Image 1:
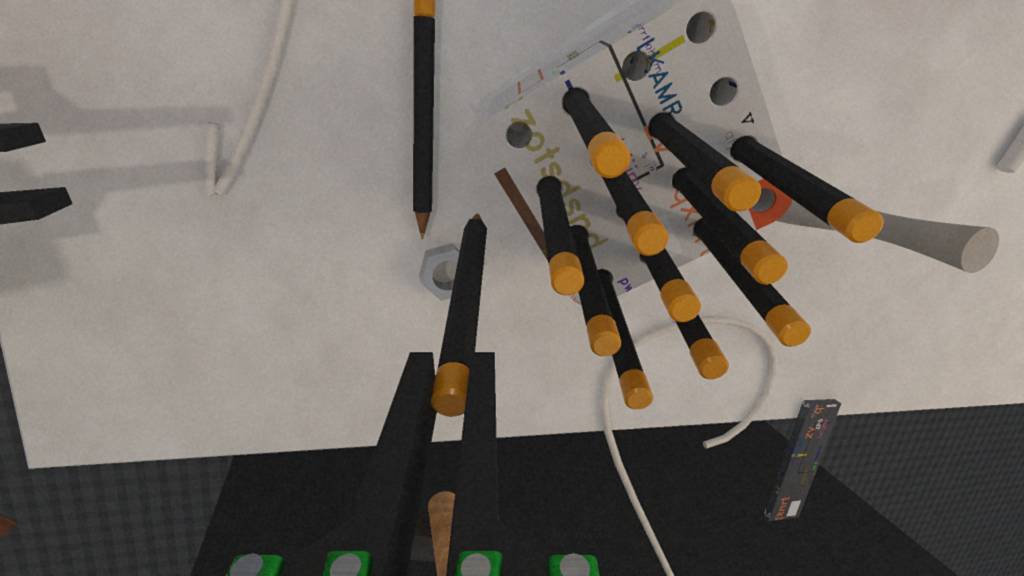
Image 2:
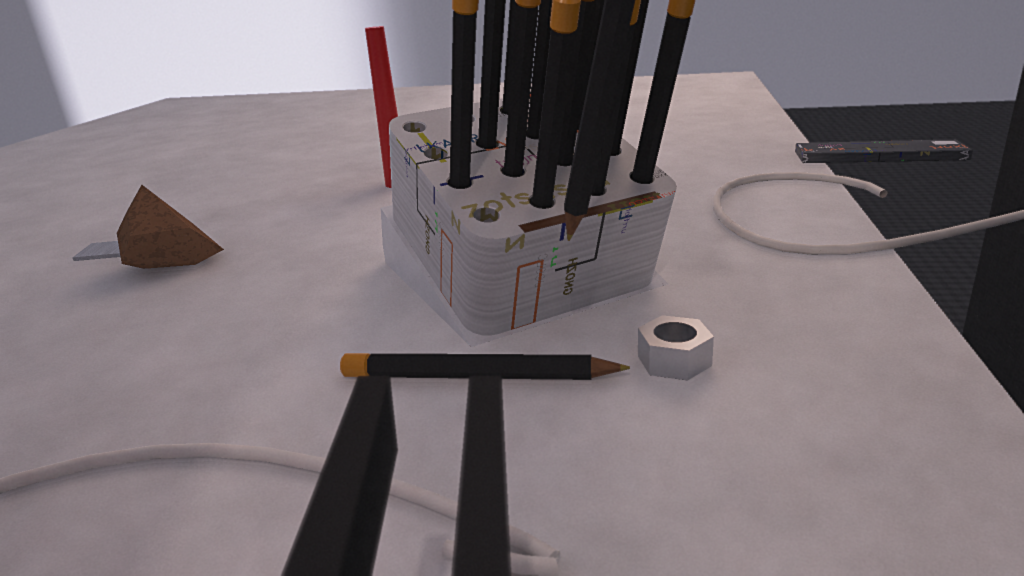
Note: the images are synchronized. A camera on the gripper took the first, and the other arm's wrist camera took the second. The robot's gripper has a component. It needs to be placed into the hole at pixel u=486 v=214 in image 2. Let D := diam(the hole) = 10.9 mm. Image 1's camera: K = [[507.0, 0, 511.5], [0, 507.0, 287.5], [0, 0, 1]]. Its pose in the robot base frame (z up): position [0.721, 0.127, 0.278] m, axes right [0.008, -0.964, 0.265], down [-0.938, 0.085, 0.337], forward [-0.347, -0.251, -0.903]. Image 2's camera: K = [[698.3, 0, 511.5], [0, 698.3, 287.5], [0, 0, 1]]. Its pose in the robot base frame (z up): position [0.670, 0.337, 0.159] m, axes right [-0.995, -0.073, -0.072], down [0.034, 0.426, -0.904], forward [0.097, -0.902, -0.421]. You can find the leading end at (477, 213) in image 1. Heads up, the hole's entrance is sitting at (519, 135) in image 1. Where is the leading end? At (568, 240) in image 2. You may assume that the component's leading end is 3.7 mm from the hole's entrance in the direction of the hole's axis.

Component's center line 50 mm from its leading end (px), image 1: (469, 270)
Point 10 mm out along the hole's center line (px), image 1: (519, 141)
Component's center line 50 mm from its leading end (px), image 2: (593, 124)
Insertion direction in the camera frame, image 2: [-0.07, 0.76, 0.65]
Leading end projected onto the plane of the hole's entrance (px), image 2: (567, 247)
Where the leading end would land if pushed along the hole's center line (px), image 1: (478, 210)
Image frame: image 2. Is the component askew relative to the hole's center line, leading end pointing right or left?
Left
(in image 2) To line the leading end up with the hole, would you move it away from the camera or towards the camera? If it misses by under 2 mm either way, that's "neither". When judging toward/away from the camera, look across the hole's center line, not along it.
Away
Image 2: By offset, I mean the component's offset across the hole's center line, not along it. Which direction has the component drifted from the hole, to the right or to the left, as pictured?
It has drifted to the right.
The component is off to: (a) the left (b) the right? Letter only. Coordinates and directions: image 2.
b
